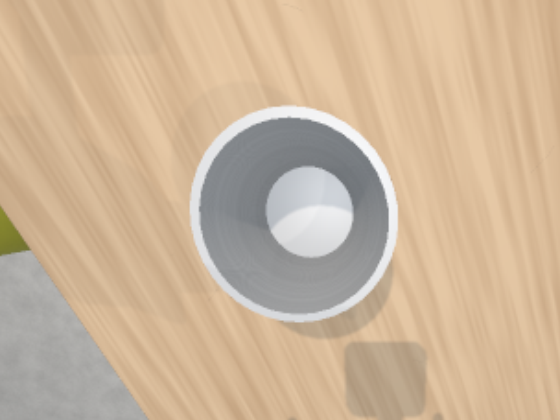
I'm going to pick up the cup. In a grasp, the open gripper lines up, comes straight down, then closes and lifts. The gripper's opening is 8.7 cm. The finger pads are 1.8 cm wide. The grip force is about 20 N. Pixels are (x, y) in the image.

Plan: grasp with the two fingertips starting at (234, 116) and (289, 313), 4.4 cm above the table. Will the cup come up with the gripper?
Yes.
